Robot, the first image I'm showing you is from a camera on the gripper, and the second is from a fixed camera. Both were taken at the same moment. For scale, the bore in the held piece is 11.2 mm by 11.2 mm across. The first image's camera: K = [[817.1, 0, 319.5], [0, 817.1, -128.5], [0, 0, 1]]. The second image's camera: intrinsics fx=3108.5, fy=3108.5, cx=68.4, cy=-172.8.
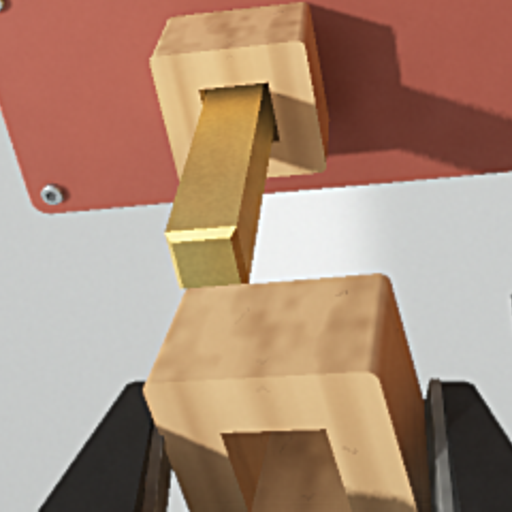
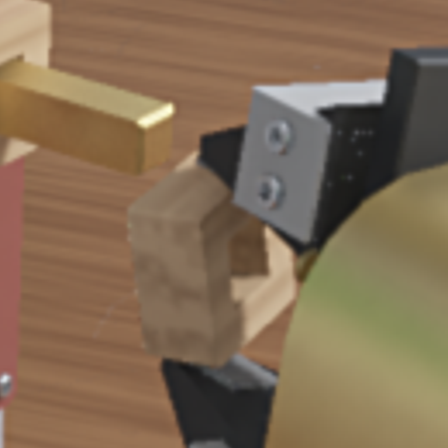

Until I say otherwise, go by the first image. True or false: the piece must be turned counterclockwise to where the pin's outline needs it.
False
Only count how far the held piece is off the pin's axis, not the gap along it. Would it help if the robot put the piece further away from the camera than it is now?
No
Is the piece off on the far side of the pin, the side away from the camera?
Yes
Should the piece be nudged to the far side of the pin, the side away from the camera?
No
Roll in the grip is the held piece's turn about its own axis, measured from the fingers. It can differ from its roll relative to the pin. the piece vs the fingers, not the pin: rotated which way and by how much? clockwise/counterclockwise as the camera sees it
counterclockwise, 15°
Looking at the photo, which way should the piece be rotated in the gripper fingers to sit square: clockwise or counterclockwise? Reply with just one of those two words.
clockwise
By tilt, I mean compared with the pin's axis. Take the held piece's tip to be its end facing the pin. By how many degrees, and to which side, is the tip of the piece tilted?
7° to the right
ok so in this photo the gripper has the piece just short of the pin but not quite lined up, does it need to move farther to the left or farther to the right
farther to the left
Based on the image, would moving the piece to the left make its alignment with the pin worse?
No
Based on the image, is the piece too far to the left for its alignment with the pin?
No
